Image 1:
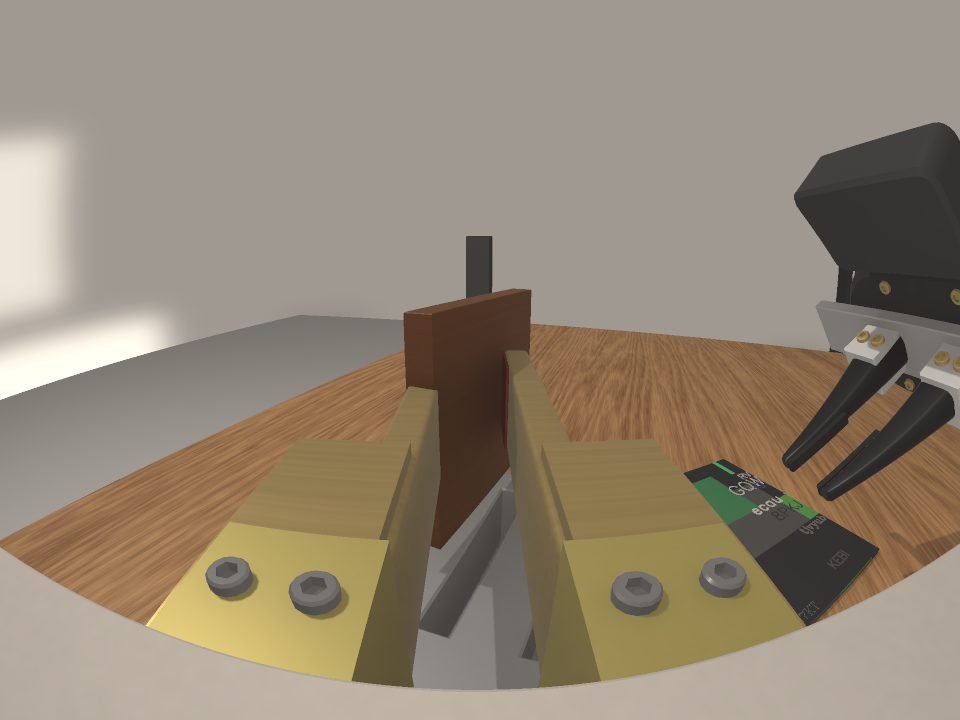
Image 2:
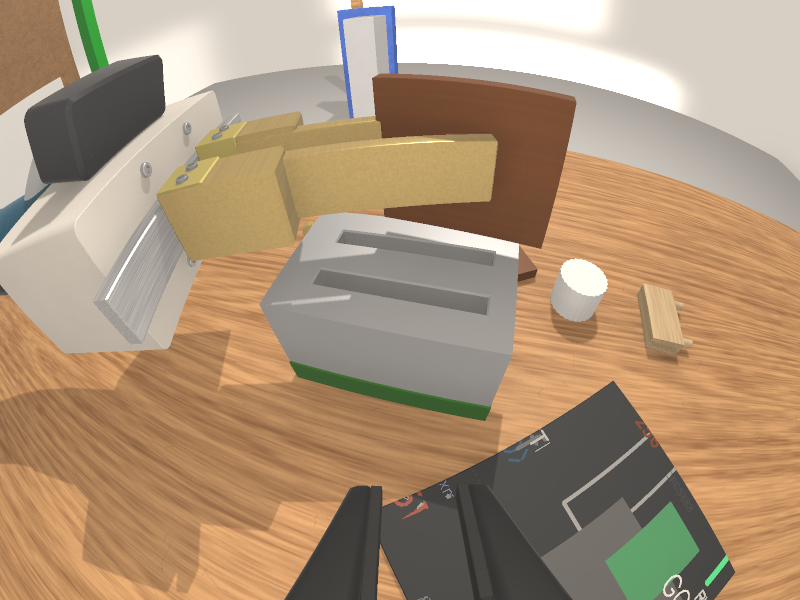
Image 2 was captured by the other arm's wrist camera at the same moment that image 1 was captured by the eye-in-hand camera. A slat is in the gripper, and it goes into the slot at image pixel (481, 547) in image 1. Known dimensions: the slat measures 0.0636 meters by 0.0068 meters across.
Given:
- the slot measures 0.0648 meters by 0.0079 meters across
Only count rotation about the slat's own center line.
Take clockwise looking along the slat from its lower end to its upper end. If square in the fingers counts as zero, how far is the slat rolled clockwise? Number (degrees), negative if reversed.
-25
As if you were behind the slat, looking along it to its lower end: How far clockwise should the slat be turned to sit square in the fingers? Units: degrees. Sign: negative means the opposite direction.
-25
